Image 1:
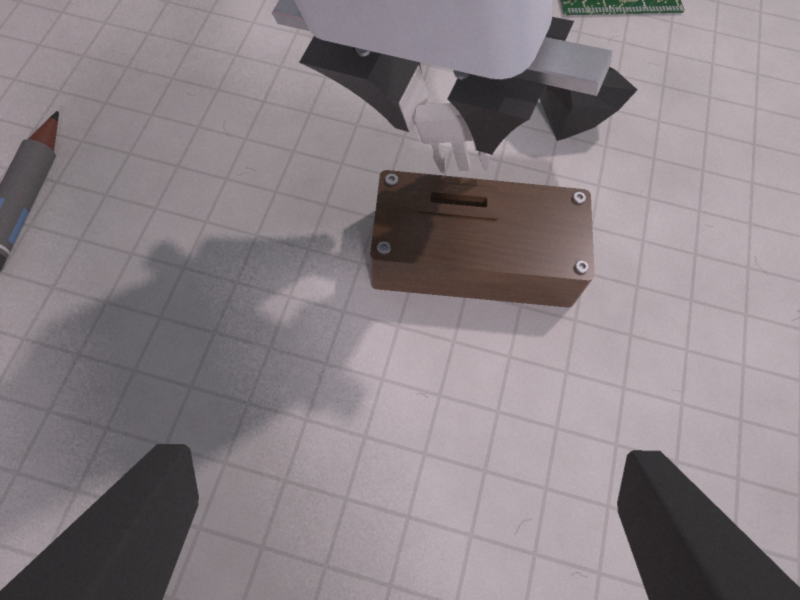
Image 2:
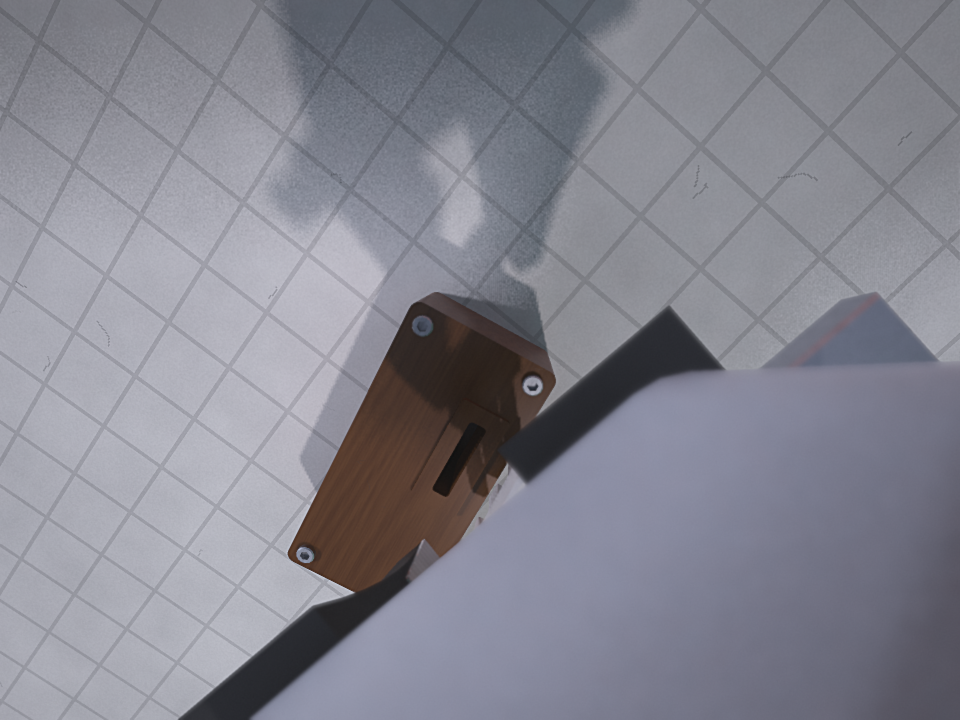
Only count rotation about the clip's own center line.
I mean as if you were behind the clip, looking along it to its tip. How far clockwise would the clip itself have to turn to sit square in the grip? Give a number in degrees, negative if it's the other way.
21
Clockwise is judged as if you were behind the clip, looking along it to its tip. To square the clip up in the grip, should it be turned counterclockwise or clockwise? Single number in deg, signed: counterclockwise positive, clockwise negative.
-21
